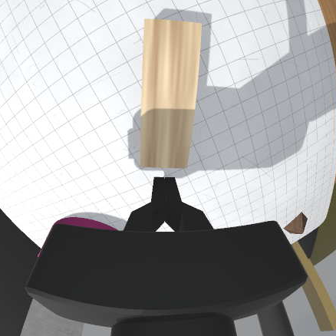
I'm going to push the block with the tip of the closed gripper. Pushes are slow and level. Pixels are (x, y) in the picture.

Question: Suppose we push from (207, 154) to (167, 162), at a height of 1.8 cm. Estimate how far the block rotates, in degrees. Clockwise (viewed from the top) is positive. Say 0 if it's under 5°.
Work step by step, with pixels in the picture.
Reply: In the picture, it goes mostly left.
The center of mass is at (167, 95).
The push's line passes below the center of mass.
Pushing left, below the center of mass, turns it clockwise.
Answer: 21
